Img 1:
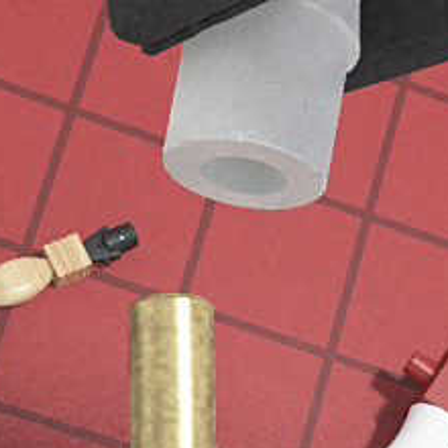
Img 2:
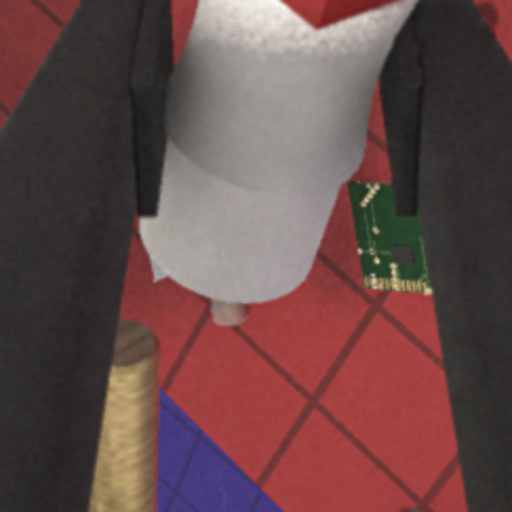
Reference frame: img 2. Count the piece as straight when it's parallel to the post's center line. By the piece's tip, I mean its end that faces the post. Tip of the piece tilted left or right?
Left

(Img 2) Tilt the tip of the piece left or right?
Right

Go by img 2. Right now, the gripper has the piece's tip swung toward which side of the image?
Left

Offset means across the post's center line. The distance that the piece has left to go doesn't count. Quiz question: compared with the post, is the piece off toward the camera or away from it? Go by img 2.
Toward it

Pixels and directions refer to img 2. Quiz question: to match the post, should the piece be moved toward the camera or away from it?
Away from it

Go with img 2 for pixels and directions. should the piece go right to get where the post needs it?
no

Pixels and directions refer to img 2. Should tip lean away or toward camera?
toward

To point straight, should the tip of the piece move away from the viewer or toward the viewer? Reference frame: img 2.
toward
